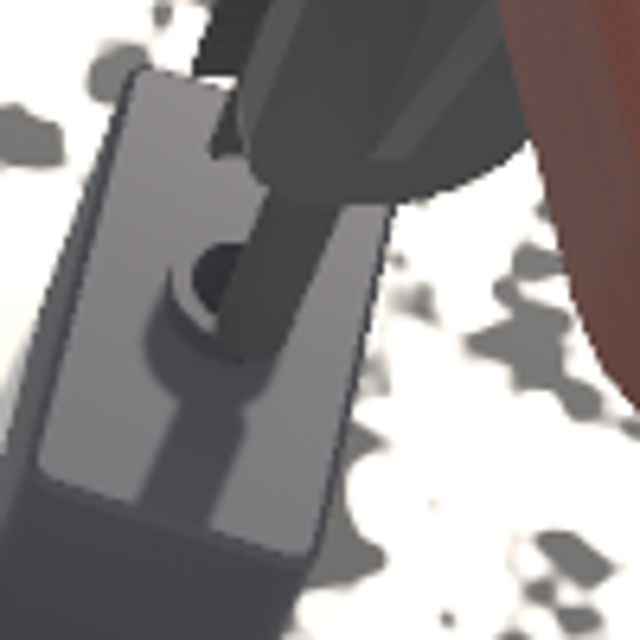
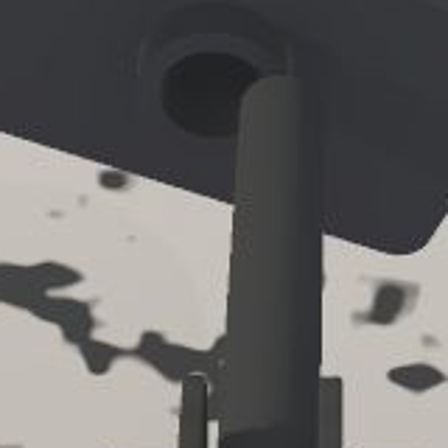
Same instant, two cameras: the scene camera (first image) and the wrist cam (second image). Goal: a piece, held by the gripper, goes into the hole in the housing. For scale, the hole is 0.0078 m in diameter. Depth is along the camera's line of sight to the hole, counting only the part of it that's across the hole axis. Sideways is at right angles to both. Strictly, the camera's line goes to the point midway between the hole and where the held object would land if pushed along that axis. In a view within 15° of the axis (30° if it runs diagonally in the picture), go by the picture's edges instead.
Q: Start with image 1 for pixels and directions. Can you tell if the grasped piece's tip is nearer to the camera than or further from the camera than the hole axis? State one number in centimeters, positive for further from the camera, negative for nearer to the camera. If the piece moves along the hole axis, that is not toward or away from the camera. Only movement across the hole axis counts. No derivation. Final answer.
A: -0.43
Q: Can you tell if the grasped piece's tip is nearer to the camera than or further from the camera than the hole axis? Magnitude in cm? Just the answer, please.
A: Nearer, 0.43 cm
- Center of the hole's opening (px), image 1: (237, 283)
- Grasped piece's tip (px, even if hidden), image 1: (248, 334)
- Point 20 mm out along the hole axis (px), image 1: (287, 164)
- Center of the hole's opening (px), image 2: (213, 95)
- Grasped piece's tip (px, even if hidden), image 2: (283, 101)
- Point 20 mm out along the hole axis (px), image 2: (200, 295)
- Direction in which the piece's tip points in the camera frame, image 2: [0.03, -0.67, 0.74]
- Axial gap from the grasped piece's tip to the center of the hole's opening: 0.04 cm
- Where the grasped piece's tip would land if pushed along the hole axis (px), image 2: (283, 97)
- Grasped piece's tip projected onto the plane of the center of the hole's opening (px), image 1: (247, 336)
